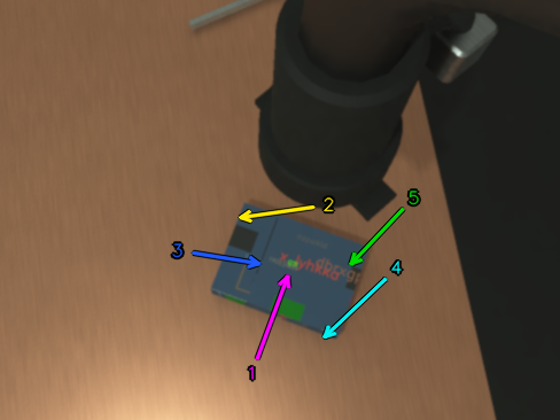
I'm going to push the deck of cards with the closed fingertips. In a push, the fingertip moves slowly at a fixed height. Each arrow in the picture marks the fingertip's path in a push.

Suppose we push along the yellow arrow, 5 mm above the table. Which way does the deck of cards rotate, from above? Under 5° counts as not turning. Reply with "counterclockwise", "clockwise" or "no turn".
counterclockwise
